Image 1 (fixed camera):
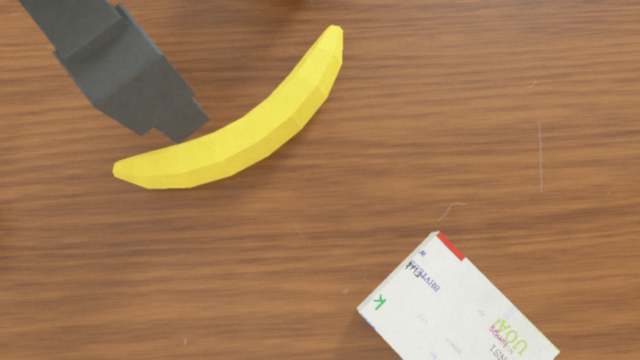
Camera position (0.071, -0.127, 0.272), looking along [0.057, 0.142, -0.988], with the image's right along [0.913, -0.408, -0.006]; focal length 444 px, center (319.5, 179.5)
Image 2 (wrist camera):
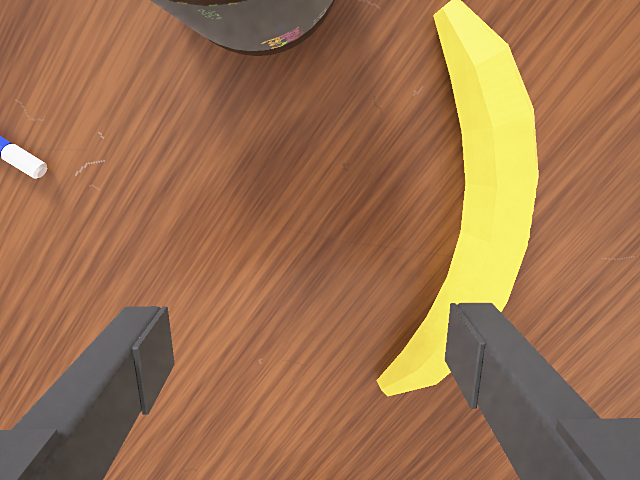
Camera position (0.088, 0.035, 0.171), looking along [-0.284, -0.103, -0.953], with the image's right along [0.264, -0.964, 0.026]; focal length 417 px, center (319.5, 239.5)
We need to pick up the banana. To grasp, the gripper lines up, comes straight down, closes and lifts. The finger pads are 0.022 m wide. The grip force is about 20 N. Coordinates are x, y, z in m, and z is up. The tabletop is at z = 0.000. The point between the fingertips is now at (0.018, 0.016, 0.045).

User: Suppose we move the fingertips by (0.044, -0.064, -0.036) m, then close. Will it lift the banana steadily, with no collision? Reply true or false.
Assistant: true

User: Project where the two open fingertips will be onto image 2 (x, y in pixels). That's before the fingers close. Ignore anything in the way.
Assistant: (373, 232) and (600, 230)

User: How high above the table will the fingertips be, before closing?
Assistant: 0.009 m
